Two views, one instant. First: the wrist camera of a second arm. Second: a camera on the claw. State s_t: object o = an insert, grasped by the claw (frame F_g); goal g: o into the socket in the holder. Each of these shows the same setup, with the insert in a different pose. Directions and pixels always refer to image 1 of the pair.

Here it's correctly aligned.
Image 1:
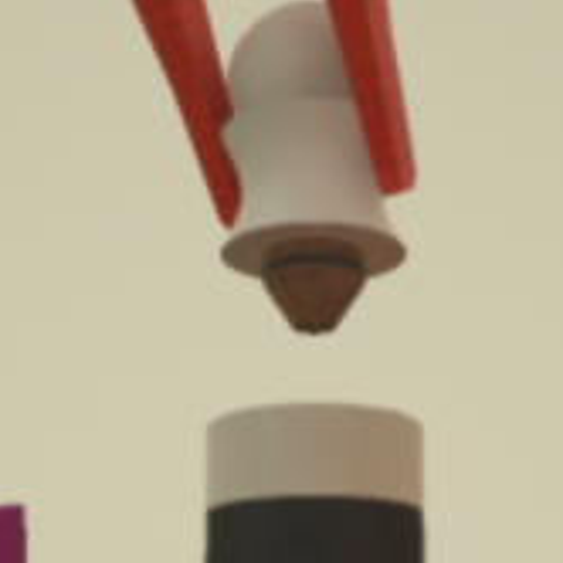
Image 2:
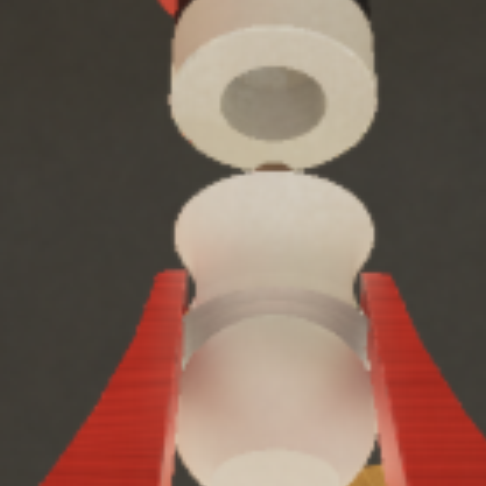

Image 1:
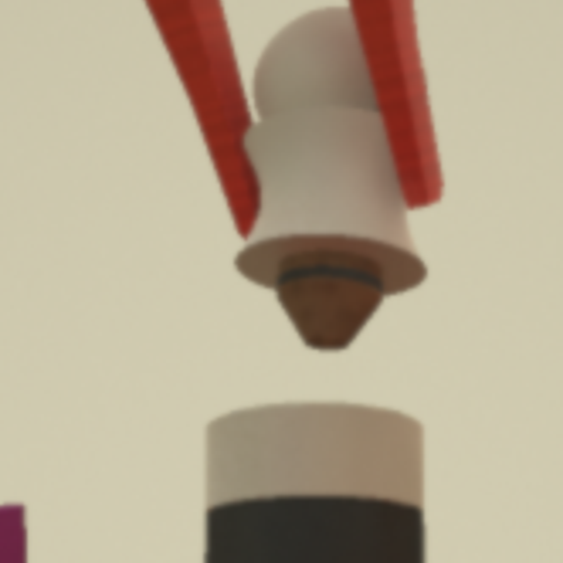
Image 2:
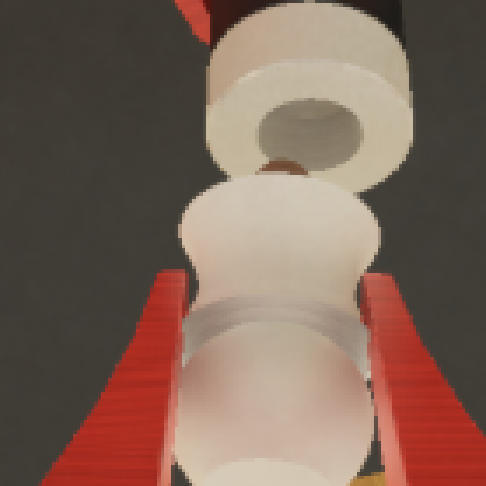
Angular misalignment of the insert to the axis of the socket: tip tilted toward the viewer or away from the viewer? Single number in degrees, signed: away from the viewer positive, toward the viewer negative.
-1

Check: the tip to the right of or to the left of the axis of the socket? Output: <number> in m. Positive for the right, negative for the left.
0.0015

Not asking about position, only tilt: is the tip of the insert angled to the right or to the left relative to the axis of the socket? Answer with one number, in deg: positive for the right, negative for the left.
-3

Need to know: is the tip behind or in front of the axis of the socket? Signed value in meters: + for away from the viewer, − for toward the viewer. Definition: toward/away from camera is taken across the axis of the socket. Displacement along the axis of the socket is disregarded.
-0.0042
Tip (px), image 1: (326, 344)
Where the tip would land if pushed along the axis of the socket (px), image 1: (327, 418)

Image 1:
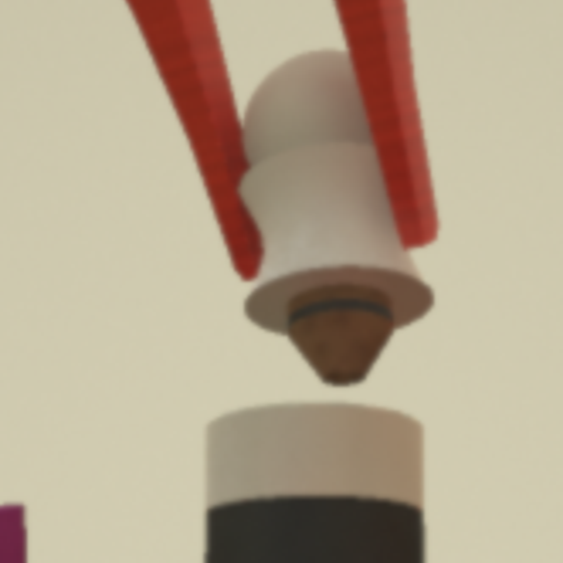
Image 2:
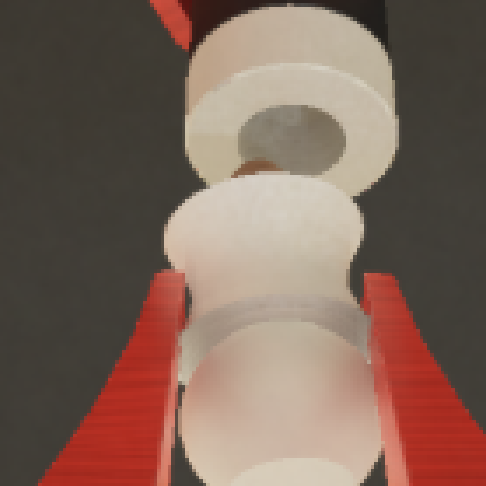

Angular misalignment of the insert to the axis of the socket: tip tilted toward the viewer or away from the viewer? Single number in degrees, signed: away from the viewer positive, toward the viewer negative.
-5

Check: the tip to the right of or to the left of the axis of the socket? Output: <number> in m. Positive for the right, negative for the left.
0.0034

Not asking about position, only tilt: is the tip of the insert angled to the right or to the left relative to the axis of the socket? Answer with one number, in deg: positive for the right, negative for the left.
3

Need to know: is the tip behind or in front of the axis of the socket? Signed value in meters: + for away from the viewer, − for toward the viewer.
-0.0023
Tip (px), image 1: (343, 378)
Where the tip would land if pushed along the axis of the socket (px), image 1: (343, 422)
